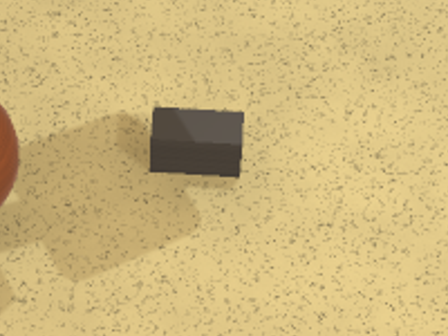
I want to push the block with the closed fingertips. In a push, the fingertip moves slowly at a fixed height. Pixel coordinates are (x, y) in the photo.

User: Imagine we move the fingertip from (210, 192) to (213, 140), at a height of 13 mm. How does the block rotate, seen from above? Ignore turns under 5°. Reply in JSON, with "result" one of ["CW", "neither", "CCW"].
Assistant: {"result": "CCW"}
